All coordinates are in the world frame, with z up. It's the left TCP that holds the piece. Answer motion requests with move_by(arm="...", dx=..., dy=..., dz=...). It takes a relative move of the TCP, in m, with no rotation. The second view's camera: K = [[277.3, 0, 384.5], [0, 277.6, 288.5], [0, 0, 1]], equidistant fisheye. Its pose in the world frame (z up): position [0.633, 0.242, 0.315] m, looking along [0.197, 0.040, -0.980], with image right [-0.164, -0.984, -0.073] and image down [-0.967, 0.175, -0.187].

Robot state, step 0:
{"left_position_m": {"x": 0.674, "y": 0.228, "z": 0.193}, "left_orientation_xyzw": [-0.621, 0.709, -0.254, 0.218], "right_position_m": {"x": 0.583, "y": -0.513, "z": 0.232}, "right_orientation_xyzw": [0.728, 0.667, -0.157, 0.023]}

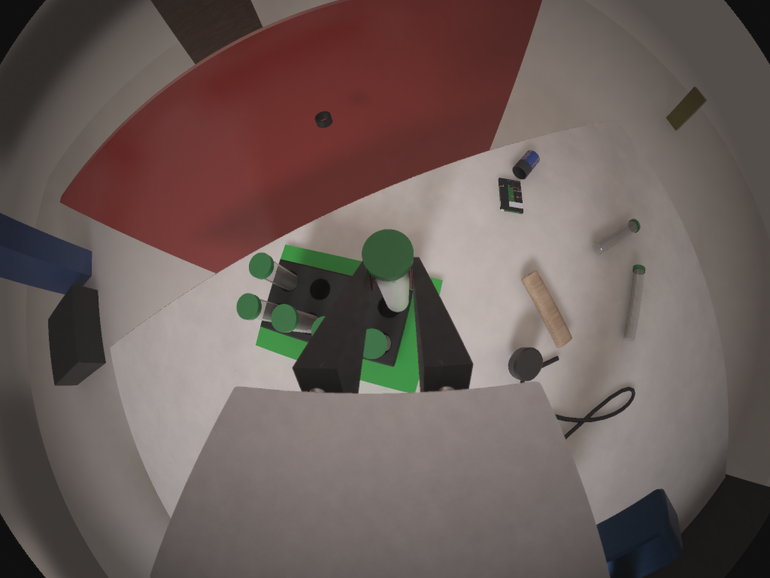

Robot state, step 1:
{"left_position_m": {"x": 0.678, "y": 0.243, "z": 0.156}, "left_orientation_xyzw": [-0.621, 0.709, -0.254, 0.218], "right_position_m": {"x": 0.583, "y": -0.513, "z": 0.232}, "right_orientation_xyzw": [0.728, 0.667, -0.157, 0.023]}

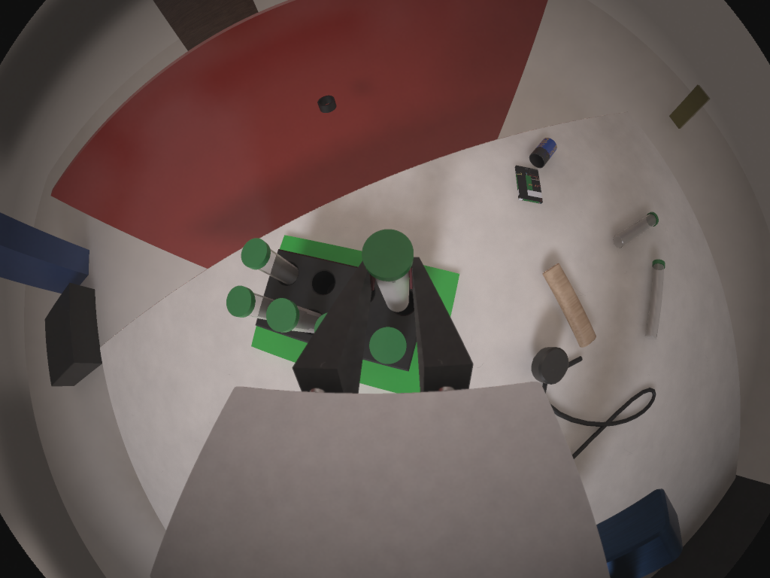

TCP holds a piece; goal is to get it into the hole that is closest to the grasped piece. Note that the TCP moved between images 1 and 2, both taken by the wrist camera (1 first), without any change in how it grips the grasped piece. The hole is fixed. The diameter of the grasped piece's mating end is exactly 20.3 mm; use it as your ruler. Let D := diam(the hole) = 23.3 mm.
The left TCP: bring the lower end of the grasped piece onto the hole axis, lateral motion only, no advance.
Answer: move_by(arm="left", dx=-0.002, dy=-0.005, dz=0.000)
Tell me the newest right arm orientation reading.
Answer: [0.728, 0.667, -0.157, 0.023]
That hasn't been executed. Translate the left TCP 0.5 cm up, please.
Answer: move_by(arm="left", dx=0.000, dy=0.000, dz=0.005)
